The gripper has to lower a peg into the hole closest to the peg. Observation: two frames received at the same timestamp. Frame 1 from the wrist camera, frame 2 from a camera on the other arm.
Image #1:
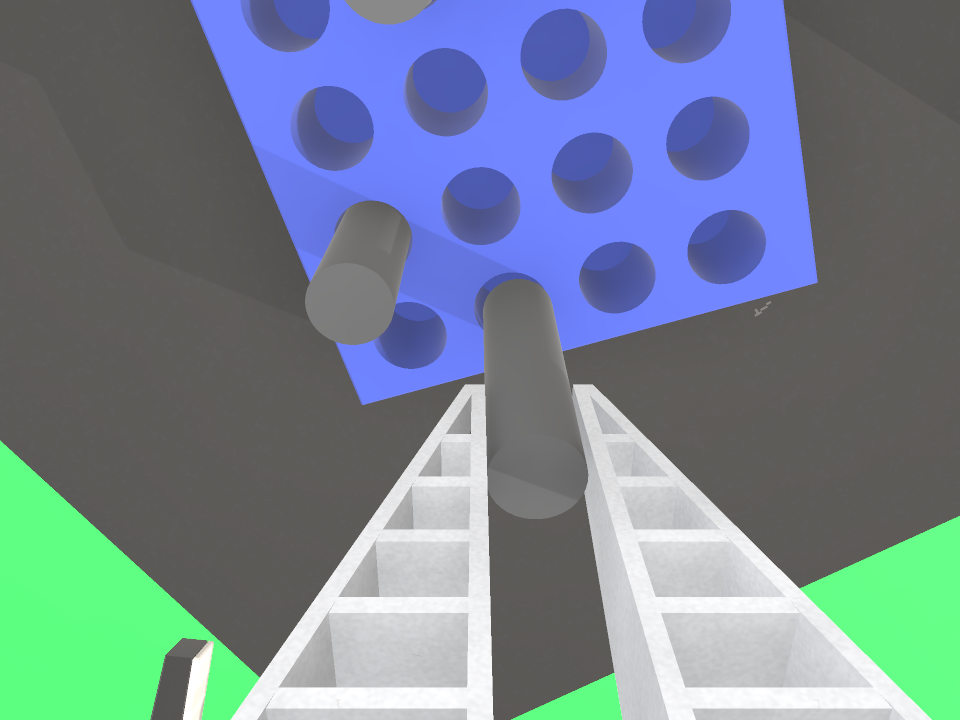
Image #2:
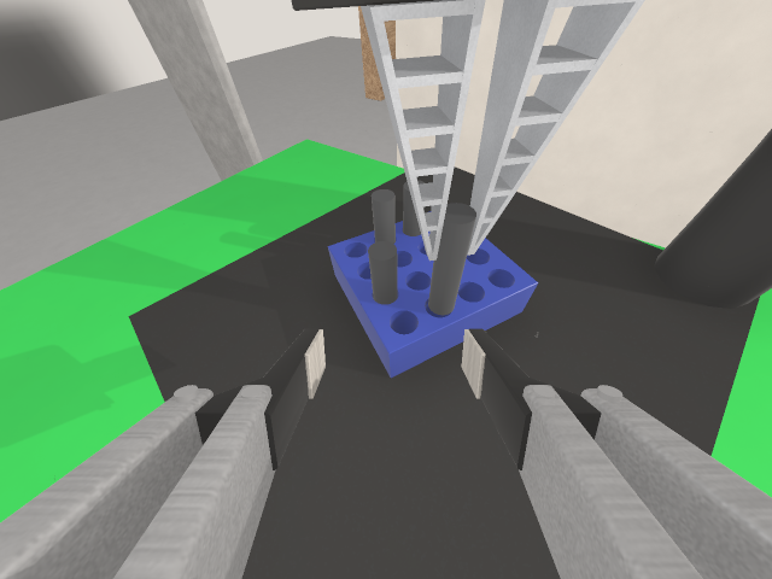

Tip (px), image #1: (517, 311)
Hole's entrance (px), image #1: (511, 307)
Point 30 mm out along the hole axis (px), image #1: (516, 359)
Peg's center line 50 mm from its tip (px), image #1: (529, 408)
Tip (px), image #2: (441, 304)
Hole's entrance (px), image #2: (438, 306)
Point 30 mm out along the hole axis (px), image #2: (443, 277)
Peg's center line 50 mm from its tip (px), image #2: (451, 250)
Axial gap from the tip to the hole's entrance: 1.9 mm
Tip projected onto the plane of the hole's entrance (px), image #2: (441, 306)
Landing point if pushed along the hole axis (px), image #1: (517, 308)
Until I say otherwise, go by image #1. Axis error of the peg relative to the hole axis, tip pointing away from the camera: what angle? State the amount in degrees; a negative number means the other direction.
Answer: 0
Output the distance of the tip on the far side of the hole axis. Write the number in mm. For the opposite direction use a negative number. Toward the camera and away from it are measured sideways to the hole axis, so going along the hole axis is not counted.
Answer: +0.5
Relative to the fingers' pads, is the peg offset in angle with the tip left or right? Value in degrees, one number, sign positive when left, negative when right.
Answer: 0
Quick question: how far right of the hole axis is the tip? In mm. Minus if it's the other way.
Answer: +1.5
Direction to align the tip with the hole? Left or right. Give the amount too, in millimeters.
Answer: Left, 1.5 mm
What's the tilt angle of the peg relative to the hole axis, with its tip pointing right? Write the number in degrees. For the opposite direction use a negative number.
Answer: 0
